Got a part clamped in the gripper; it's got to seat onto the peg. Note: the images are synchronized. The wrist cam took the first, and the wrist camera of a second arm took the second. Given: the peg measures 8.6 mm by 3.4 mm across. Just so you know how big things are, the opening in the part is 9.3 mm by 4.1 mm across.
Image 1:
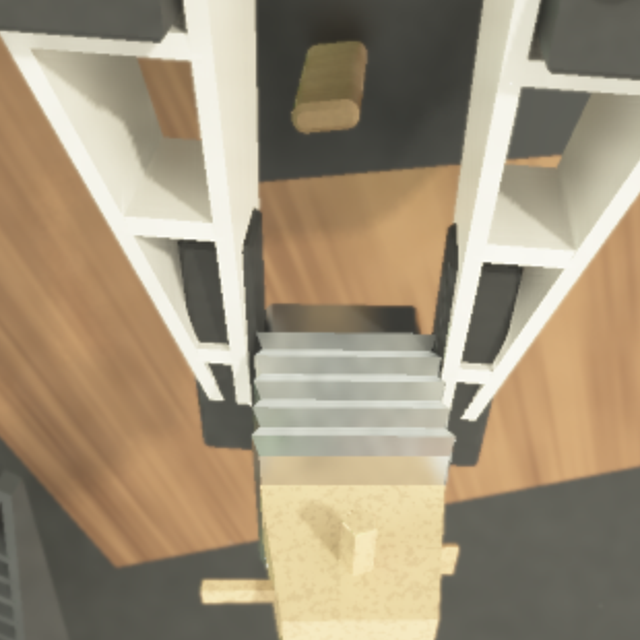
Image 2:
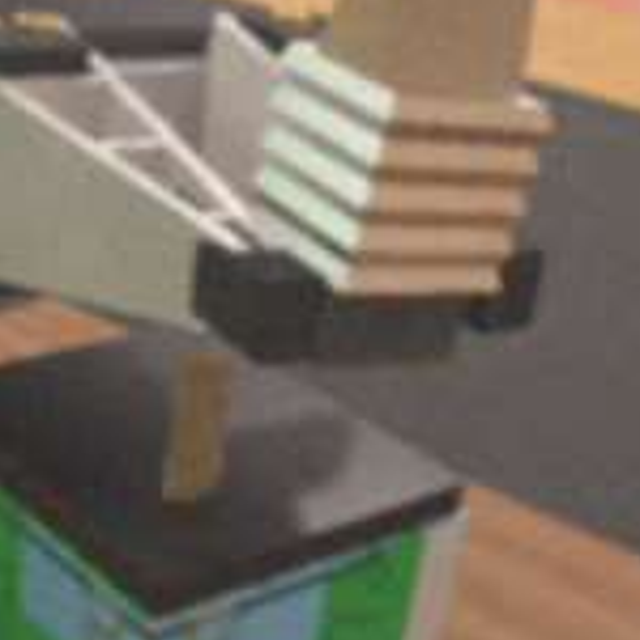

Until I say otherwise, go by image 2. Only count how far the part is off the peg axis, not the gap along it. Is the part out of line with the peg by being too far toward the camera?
Yes
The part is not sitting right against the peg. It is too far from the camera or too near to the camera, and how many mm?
Too near to the camera, by 18.5 mm.
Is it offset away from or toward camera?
Toward
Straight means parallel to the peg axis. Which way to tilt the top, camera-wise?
Toward the camera.
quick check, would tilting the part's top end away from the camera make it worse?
yes
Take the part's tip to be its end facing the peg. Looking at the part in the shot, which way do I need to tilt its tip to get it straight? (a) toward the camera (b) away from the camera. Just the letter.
b
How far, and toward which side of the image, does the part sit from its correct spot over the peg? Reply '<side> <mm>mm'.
right 17.1mm
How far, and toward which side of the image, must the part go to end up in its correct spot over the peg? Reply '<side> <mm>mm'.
left 17.1mm
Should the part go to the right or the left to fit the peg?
It should go to the left.
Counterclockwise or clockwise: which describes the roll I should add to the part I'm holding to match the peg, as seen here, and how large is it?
Counterclockwise, 9.2°.
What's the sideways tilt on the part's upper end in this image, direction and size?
Right, 5.5°
